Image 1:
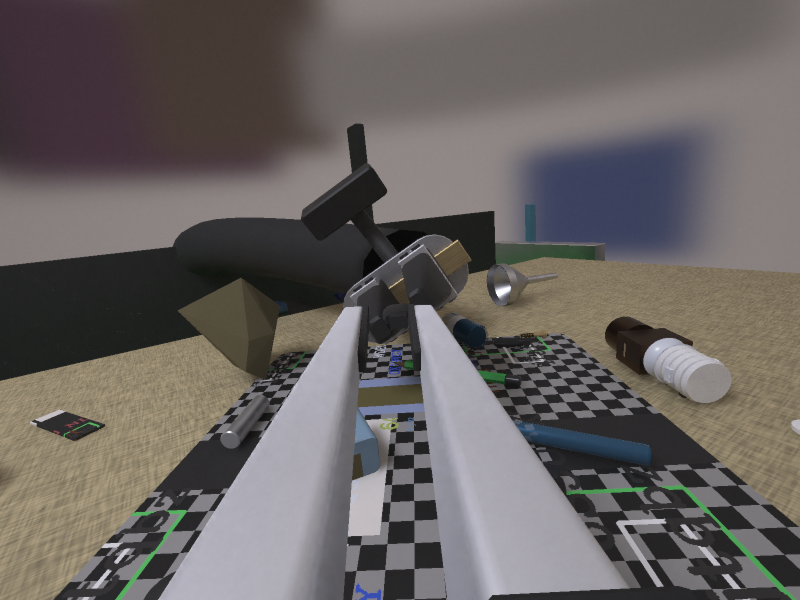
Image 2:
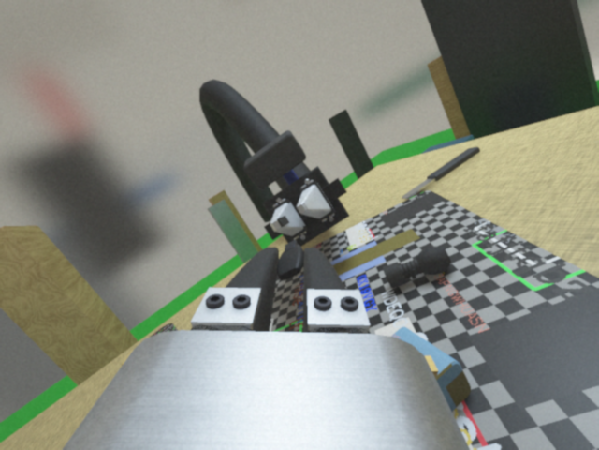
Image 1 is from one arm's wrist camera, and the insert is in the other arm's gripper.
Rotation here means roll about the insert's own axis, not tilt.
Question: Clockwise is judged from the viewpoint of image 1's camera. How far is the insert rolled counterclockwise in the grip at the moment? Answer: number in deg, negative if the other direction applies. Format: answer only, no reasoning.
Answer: -30
